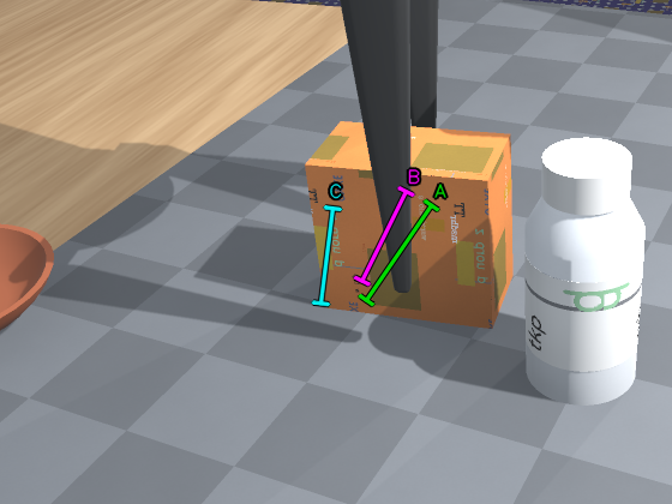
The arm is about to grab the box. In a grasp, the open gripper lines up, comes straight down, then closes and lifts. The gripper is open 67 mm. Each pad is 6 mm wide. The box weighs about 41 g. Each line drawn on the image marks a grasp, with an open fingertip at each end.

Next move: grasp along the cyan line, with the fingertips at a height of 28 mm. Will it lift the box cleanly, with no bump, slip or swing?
No
